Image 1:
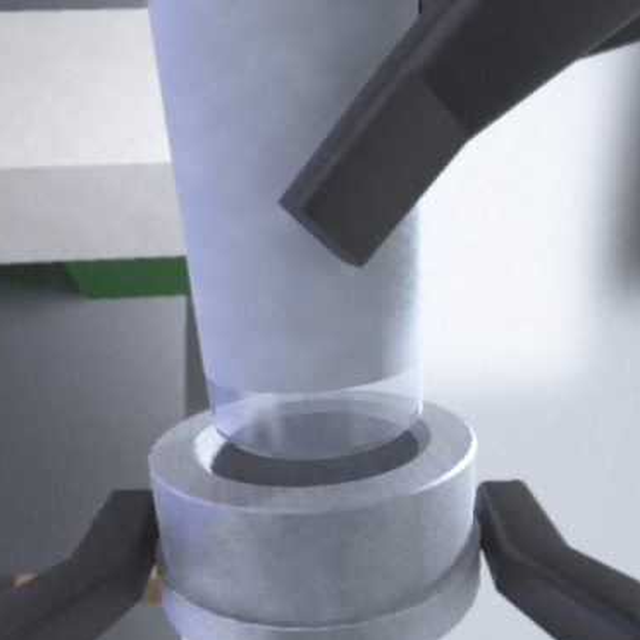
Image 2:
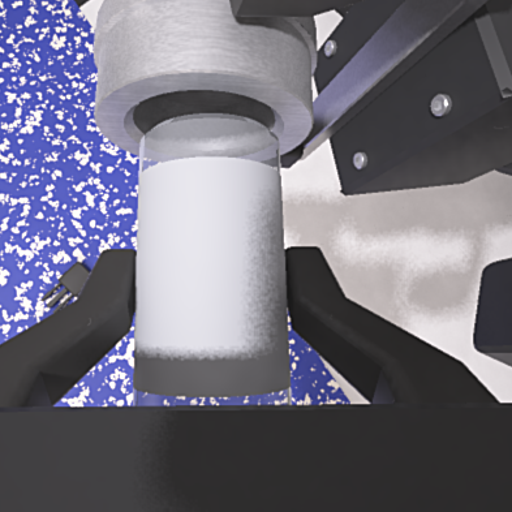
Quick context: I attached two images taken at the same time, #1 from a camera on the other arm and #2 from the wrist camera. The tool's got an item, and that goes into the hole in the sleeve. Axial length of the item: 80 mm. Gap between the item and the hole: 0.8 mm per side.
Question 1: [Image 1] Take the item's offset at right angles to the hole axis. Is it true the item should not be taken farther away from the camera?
No

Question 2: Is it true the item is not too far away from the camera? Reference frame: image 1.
Yes

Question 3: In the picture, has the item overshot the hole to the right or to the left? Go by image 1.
It has overshot to the right.

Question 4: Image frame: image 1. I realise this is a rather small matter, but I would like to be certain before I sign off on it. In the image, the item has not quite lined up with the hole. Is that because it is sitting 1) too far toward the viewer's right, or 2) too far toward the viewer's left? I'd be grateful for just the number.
1

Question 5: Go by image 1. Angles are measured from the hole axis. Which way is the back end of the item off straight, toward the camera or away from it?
Toward the camera, by 2°.
